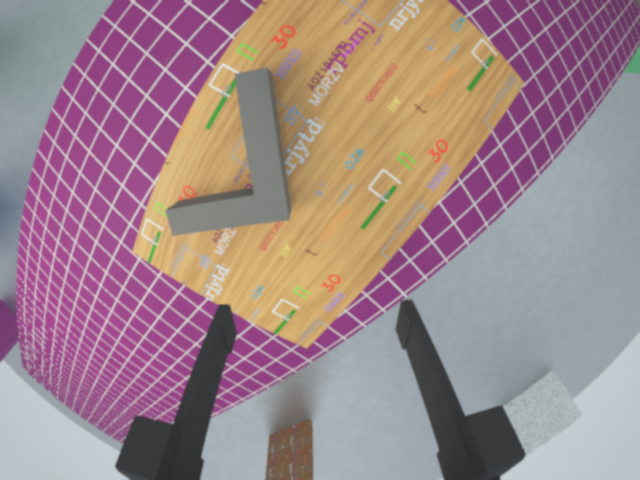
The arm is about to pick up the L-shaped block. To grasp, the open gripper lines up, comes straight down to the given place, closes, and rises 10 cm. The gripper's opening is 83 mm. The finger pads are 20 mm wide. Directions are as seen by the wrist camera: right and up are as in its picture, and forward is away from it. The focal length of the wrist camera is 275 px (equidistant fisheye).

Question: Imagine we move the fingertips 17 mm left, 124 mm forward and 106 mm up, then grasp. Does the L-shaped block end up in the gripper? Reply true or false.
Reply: false
